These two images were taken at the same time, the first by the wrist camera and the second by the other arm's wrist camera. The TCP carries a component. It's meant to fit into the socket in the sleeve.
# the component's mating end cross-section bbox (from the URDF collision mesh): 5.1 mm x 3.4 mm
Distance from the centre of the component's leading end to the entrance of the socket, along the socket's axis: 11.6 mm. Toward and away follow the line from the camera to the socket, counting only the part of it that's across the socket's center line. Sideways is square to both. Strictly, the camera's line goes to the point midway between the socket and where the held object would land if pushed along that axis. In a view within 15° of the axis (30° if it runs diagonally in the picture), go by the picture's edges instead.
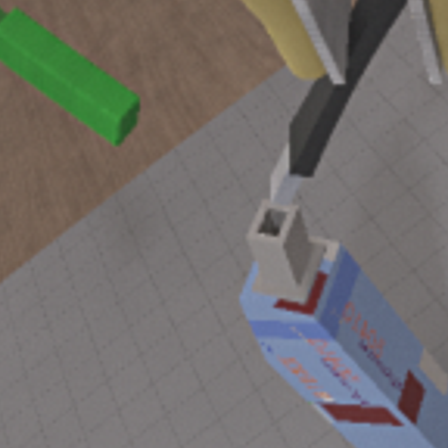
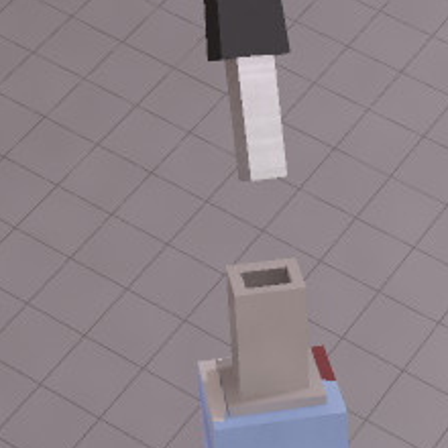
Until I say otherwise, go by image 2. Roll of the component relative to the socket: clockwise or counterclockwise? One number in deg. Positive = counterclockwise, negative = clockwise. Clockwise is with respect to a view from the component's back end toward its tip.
21
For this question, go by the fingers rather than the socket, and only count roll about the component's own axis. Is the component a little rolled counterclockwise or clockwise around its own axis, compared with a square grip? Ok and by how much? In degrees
8 deg counterclockwise
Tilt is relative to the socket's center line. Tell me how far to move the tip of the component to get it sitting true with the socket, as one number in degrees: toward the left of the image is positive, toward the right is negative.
4°
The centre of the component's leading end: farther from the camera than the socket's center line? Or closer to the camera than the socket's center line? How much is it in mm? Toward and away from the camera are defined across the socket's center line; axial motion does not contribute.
4.3 mm farther
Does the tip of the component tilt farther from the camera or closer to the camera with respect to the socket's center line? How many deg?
26 deg closer
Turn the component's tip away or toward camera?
away
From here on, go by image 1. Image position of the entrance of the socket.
(272, 221)
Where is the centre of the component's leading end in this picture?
(279, 192)
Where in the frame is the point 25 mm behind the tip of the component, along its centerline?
(316, 119)
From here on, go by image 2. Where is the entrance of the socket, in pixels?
(265, 276)
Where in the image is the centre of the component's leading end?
(263, 178)
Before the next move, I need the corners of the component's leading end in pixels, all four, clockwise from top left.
(238, 181), (274, 176), (287, 176), (251, 181)
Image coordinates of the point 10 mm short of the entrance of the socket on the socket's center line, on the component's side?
(262, 207)
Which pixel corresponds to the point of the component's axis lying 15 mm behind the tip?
(248, 55)
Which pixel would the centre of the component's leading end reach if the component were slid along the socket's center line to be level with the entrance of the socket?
(266, 259)
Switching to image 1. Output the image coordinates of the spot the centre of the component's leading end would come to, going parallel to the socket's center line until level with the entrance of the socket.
(291, 229)
